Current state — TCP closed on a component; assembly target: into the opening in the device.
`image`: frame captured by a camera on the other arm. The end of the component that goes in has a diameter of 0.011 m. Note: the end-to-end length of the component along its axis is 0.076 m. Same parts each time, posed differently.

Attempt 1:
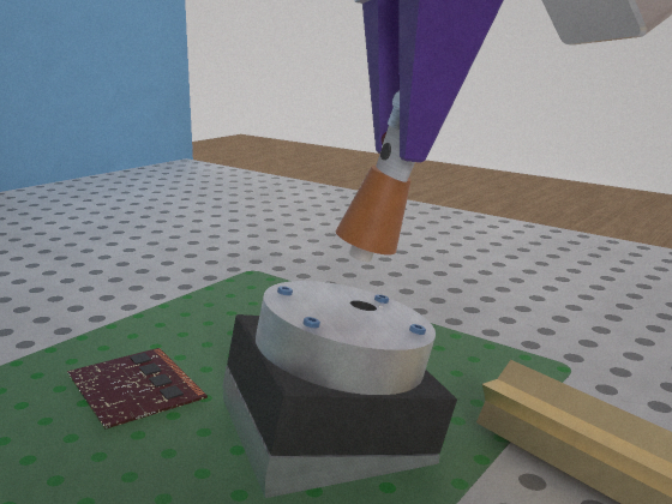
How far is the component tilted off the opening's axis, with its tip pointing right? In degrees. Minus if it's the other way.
-6.6
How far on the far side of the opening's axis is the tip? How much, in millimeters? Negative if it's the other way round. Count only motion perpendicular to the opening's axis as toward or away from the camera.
12.8
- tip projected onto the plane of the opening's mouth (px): [350, 293]

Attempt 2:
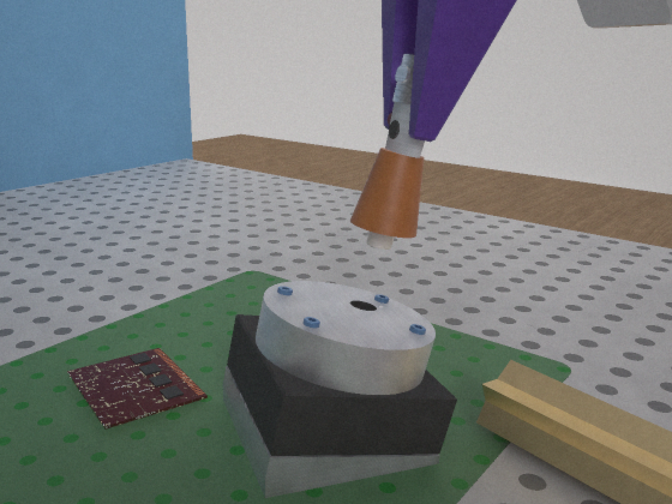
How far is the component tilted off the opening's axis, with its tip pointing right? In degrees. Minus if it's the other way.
0.0
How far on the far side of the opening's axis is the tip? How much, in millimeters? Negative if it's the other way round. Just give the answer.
0.0
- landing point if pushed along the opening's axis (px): [363, 305]

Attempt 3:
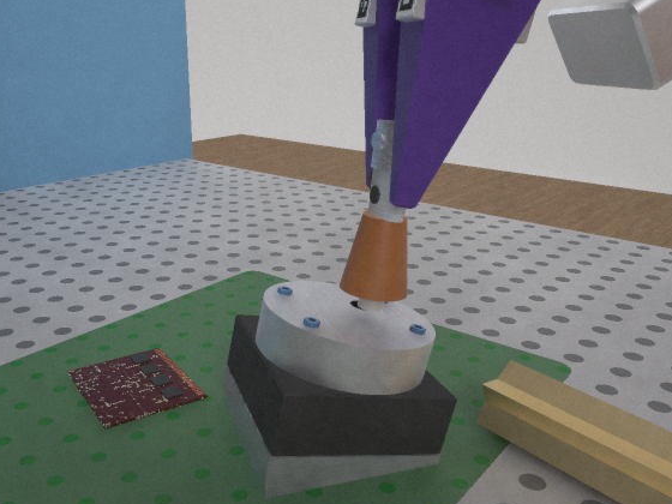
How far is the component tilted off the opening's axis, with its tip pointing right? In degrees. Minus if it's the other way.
4.8
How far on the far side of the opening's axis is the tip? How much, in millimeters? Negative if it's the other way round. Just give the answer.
-10.3
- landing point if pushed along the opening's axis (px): [368, 314]

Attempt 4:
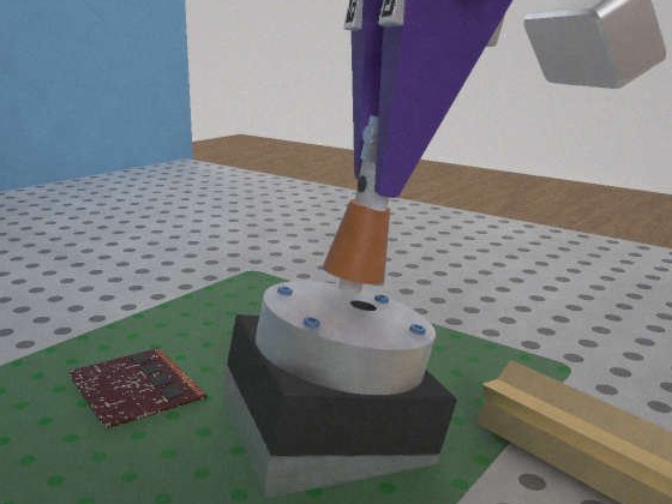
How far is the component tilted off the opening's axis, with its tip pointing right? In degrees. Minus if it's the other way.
0.0
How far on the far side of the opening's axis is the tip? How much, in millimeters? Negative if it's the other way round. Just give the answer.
10.4
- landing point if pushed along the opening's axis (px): [348, 294]

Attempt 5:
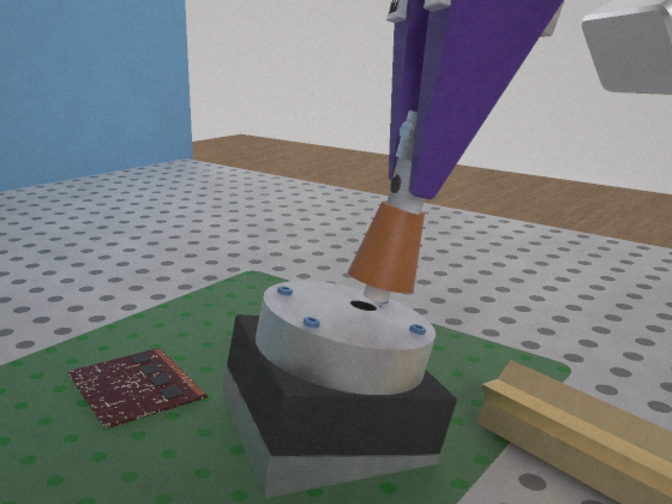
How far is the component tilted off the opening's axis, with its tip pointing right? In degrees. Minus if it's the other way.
-2.4
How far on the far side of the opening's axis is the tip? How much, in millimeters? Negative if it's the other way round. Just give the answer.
-9.6
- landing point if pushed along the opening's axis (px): [370, 314]

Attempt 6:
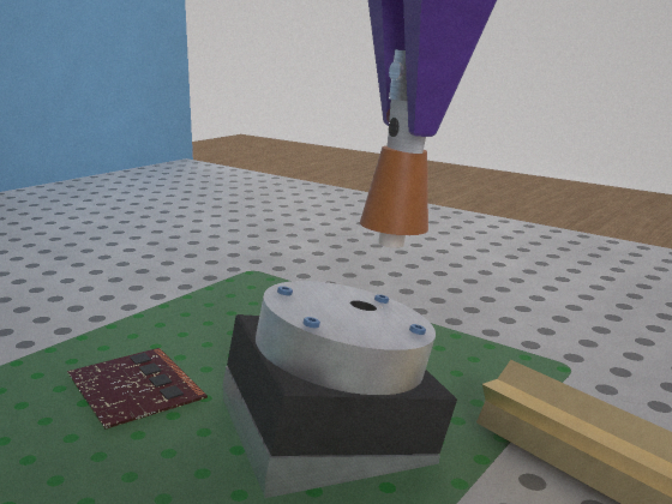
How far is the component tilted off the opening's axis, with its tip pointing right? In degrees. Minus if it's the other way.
6.4
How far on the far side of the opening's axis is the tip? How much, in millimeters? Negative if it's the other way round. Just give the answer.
-1.2
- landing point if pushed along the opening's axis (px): [374, 309]
